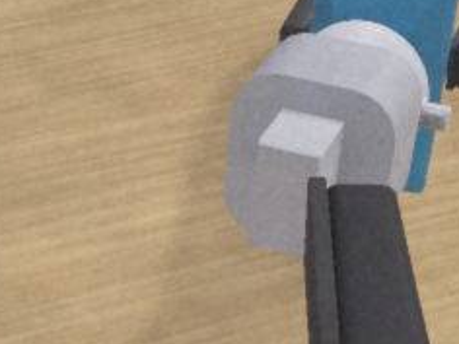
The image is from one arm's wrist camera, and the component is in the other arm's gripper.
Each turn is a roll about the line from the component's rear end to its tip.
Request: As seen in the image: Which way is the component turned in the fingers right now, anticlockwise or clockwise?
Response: clockwise
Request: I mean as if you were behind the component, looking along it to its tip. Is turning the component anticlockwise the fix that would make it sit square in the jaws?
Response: no
